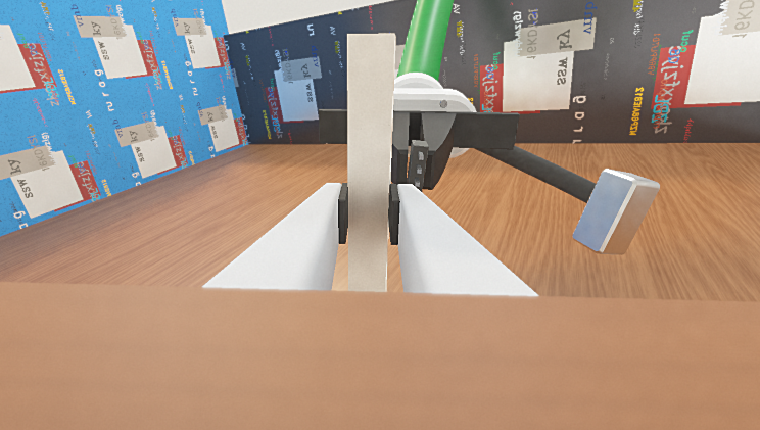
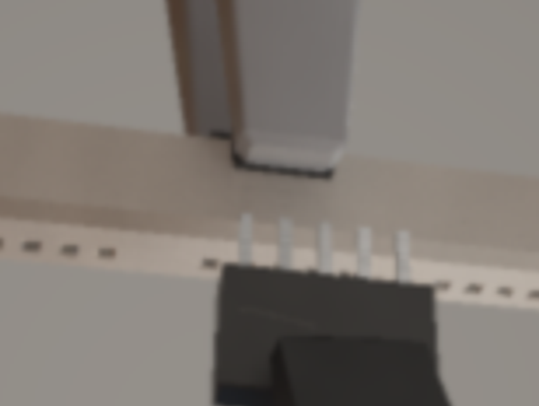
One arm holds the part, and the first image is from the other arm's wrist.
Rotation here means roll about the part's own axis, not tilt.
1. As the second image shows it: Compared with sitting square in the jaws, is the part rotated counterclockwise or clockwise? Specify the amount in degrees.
Counterclockwise, 4°
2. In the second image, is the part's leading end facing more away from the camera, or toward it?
Away
